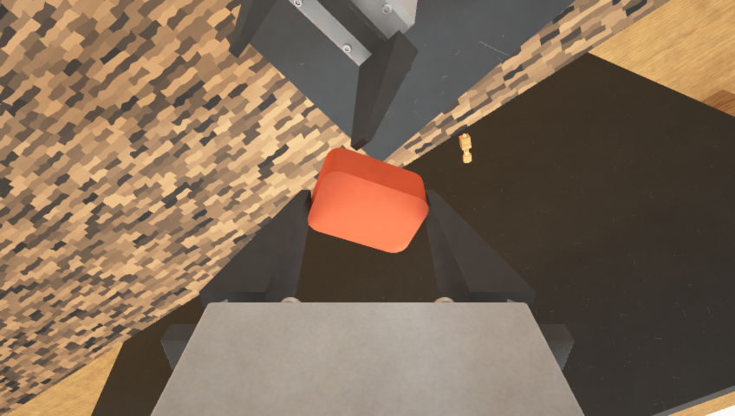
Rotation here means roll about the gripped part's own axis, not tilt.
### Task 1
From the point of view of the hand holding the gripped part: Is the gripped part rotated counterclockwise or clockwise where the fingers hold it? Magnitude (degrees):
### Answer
clockwise, 22 degrees
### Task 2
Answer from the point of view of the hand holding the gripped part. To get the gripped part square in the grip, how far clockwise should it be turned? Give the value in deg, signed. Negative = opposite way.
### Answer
-22
